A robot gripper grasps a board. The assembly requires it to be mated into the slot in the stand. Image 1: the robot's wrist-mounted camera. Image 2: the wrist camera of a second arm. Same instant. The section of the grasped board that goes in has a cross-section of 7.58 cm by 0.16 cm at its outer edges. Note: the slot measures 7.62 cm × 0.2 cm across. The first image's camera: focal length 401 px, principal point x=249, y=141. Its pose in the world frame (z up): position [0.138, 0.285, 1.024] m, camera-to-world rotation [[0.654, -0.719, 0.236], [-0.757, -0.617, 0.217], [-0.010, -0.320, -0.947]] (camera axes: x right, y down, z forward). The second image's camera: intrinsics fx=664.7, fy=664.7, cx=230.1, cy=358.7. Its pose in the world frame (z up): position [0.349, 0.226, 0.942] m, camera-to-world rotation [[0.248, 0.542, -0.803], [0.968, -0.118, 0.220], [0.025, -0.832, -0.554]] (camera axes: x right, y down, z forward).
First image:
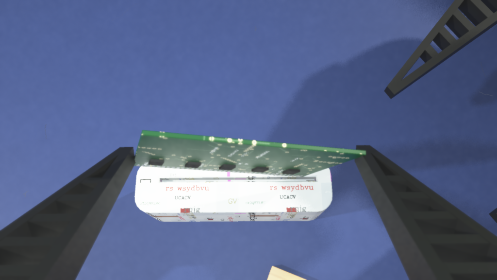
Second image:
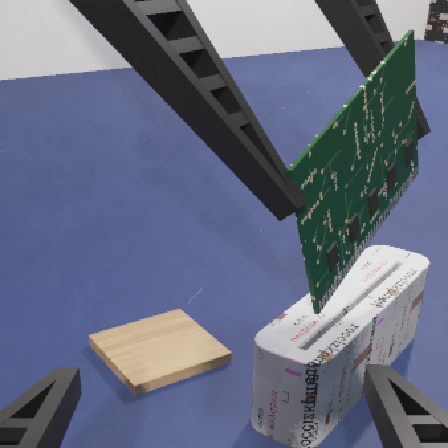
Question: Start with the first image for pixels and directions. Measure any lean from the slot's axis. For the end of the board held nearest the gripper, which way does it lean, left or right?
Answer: right
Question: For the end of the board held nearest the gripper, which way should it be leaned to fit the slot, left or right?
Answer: left
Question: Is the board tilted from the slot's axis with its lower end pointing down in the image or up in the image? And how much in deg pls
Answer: 4° up
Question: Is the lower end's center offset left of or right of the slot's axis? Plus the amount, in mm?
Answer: 5.5 mm left
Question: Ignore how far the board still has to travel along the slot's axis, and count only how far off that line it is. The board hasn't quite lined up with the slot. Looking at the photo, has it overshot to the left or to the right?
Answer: It has overshot to the left.
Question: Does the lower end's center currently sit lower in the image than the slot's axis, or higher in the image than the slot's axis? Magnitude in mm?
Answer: 0.9 mm lower
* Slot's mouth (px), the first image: x=237, y=179
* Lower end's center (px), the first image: x=223, y=170
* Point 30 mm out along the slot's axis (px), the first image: x=234, y=162
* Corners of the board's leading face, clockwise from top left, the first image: x=137, y=162, x=298, y=173, x=298, y=176, x=136, y=166
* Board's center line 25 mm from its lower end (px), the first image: x=240, y=159
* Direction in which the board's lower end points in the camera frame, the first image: [-0.32, 0.23, 0.92]
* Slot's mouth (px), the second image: x=357, y=299
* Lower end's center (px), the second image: x=370, y=238
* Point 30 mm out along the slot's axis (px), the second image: x=369, y=216
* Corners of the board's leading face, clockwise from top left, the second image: x=412, y=175, x=416, y=176, x=321, y=311, x=316, y=310
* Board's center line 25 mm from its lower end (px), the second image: x=364, y=173
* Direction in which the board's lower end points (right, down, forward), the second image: [0.23, 0.66, 0.71]
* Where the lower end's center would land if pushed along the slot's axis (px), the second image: x=362, y=293
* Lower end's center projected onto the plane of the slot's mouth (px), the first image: x=226, y=180
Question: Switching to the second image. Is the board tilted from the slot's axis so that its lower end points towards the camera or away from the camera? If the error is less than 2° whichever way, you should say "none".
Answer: Away
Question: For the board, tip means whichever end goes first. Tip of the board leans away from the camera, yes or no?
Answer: Yes
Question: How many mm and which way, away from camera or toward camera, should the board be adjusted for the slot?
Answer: 5.4 mm toward the camera.
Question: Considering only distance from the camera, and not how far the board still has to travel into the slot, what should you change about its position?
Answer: Move it closer to the camera
